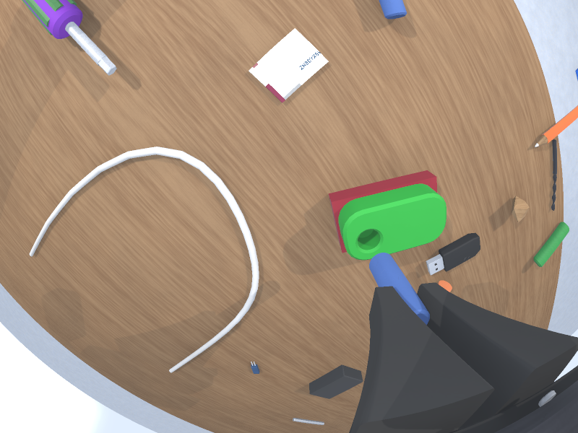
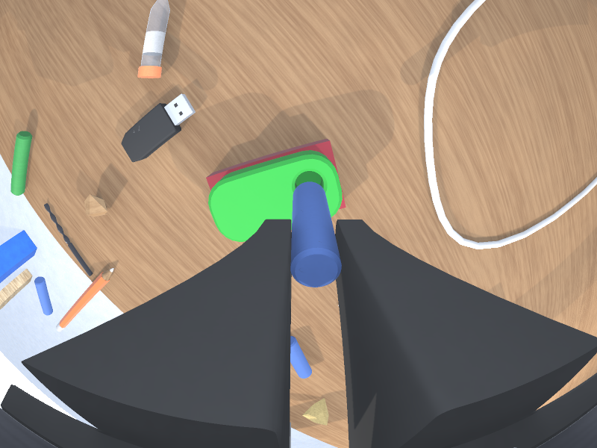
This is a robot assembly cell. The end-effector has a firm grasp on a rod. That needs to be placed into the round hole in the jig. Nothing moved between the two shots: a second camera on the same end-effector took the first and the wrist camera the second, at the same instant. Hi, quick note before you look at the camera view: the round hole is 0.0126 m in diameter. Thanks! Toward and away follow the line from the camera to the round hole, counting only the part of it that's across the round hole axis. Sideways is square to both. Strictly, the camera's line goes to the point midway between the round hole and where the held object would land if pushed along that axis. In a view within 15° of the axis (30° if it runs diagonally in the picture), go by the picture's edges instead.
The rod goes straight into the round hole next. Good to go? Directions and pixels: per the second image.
Not yet. Swing the rod's tail end 7° toward the top of the picture, pivoting on its tip. Shift the rod 1.0 mm to the right and 0.9 mm toward the bottom of the picture. Then guide it straight in.
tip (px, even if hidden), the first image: x=380, y=262
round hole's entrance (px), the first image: x=369, y=241
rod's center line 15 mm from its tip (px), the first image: x=391, y=280
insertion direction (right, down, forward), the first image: [0.00, -0.47, 0.88]
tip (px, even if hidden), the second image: x=309, y=196
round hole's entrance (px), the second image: x=309, y=186
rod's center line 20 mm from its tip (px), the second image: x=311, y=223
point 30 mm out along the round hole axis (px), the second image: x=314, y=210
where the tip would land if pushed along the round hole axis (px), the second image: x=307, y=184
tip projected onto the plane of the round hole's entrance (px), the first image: x=371, y=242
